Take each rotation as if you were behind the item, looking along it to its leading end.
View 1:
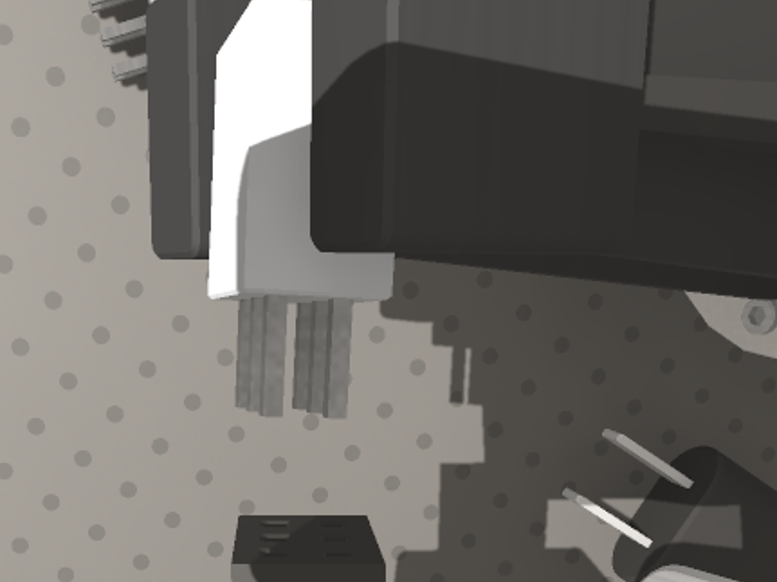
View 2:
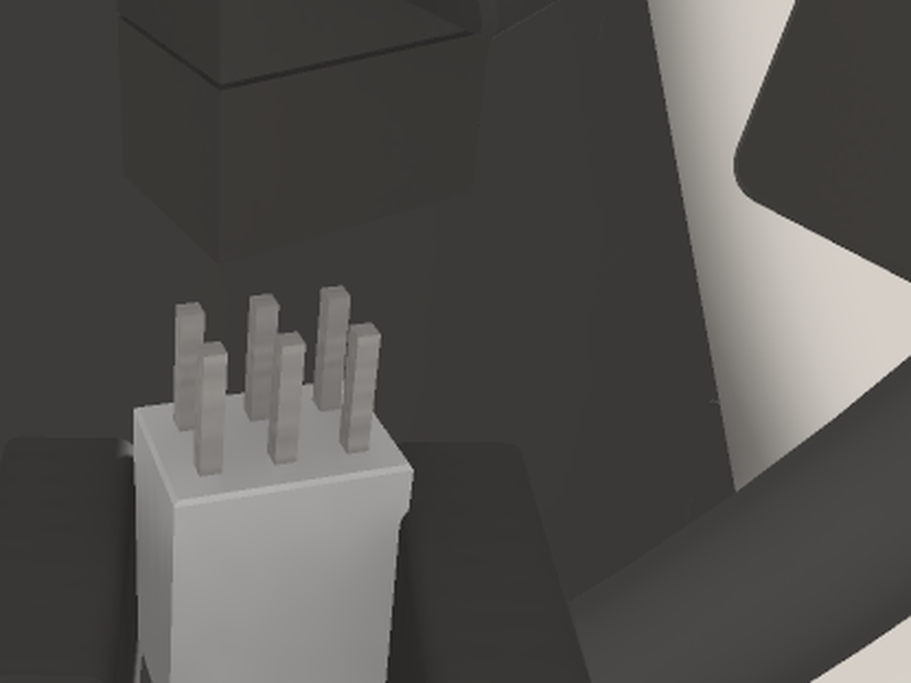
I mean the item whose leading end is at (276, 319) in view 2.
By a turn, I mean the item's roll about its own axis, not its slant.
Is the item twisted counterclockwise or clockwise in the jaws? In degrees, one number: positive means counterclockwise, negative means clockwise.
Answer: -17
